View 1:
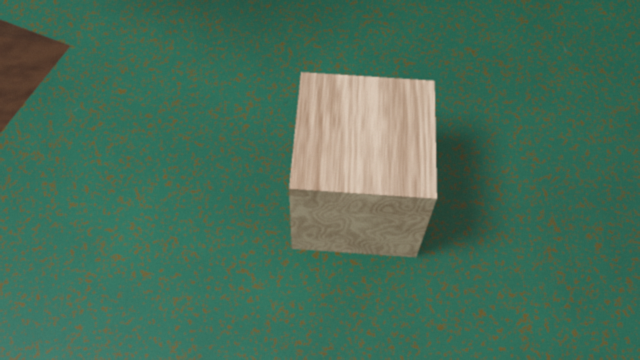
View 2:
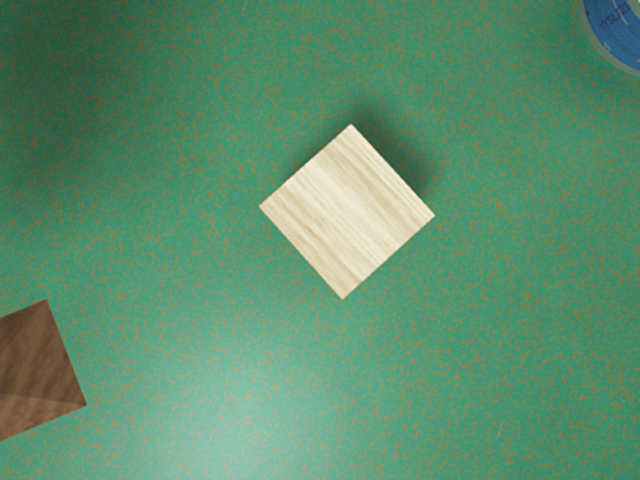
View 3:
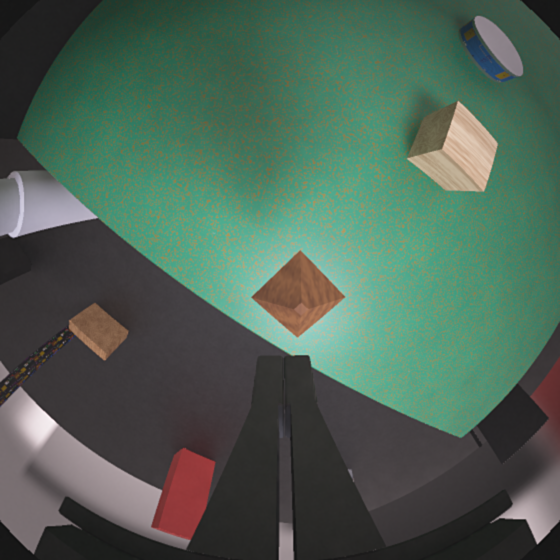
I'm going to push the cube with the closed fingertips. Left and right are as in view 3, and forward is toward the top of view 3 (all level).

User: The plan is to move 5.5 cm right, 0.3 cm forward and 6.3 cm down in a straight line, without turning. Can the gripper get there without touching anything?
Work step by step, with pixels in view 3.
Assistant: Path of the gripper's tip: (283, 374) to (367, 299)
Height above the table: 11.3 cm to 5.0 cm
Nothing is in the way.
Answer: Yes.
